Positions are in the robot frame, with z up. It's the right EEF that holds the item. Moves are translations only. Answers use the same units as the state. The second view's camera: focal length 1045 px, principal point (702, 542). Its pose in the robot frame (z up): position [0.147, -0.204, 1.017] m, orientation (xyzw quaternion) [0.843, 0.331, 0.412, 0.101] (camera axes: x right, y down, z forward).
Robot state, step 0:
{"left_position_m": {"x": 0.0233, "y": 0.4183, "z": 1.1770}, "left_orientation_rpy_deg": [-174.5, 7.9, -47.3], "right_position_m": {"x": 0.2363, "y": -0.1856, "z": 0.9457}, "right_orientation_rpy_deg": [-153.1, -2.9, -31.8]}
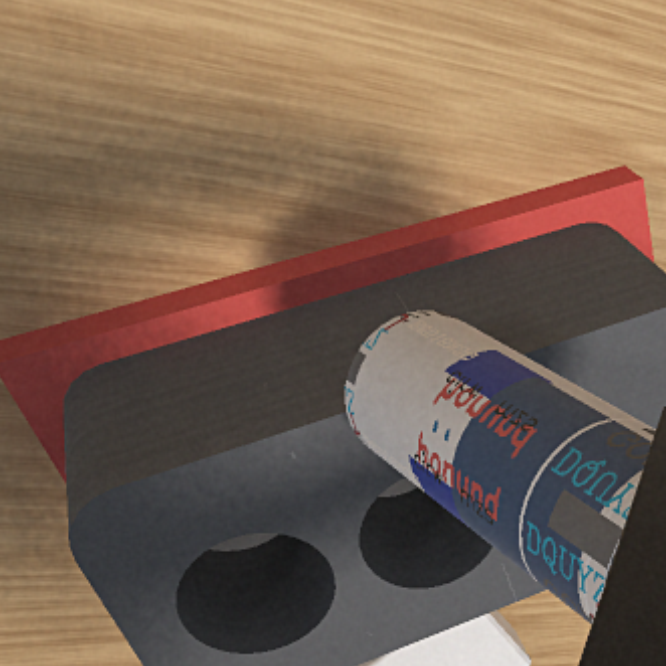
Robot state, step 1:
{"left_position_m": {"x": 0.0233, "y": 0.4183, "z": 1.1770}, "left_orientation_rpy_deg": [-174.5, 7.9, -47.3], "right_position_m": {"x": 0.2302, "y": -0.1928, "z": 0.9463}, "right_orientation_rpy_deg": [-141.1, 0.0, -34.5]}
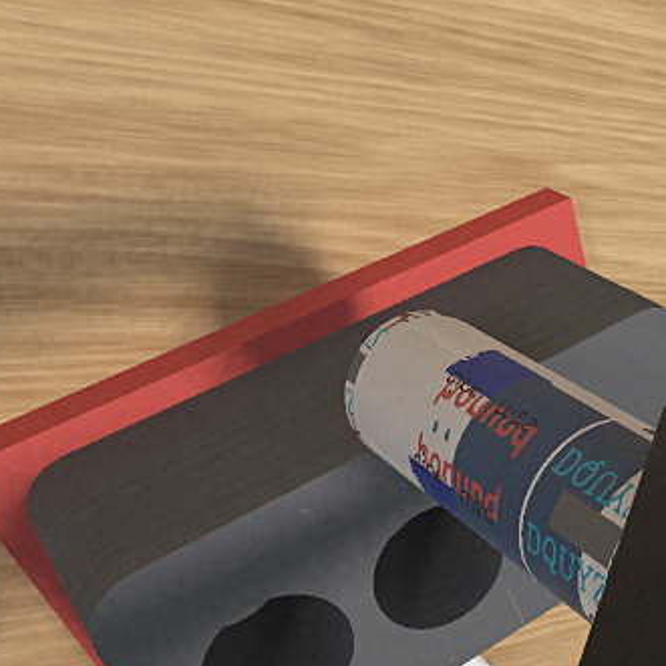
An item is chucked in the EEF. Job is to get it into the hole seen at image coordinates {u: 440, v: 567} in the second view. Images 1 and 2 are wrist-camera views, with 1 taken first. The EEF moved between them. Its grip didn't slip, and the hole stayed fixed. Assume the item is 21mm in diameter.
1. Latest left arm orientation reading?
[-174.5, 7.9, -47.3]
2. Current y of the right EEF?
-0.1928
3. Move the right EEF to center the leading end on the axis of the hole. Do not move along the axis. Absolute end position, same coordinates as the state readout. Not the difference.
{"x": 0.2552, "y": -0.2107, "z": 0.9463}
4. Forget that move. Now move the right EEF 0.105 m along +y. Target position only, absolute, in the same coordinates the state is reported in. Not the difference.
{"x": 0.2302, "y": -0.0878, "z": 0.9463}
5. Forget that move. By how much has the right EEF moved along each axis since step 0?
{"x": -0.0061, "y": -0.0072, "z": 0.0006}
